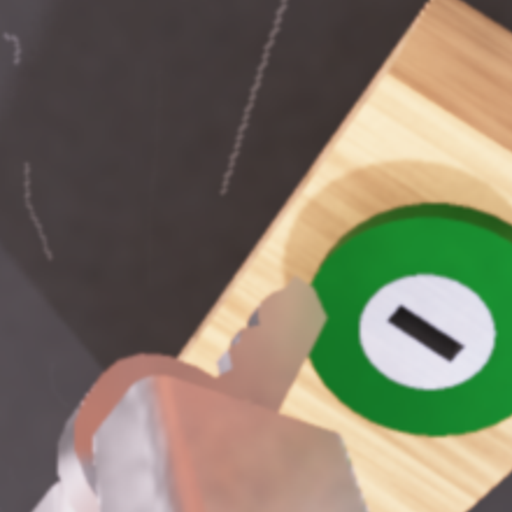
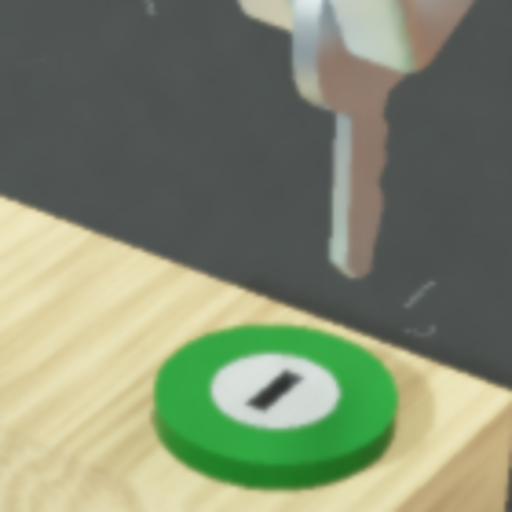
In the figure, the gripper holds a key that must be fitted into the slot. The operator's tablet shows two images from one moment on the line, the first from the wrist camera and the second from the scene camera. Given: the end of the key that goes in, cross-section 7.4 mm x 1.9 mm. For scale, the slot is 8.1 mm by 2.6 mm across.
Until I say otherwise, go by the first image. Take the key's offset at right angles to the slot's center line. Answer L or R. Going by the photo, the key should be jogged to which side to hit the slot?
R

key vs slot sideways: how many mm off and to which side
13.4 mm, left

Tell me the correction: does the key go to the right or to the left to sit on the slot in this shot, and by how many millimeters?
To the right, 13.4 millimeters

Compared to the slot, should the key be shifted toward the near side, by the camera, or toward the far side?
Toward the far side, 4.3 mm.

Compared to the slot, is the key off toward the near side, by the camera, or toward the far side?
Toward the near side, 4.3 mm.

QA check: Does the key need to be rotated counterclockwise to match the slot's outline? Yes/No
Yes

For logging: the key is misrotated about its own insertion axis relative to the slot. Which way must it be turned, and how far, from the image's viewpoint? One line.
counterclockwise 3 degrees

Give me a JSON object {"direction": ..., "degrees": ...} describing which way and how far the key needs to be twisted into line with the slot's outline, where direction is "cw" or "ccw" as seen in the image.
{"direction": "ccw", "degrees": 3}
